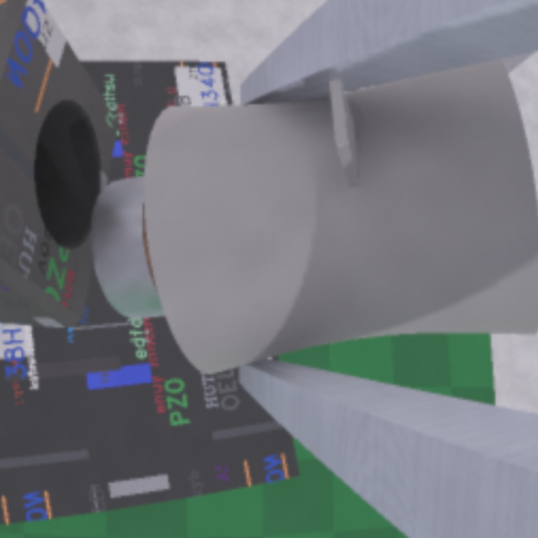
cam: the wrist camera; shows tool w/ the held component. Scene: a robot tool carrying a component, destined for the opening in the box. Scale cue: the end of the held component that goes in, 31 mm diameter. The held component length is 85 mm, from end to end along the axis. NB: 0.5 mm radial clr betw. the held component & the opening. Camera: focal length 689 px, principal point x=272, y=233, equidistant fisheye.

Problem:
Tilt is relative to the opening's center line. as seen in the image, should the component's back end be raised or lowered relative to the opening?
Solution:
it should be lowered.
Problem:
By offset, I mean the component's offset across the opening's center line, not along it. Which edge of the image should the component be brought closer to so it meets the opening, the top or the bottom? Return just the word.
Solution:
top
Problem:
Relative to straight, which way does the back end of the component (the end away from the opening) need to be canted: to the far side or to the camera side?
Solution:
Far side
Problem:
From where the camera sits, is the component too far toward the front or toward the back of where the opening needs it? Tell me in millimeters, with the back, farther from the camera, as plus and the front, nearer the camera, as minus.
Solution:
+4 mm
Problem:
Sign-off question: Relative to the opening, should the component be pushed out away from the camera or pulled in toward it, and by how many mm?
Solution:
In toward the camera, 4 mm
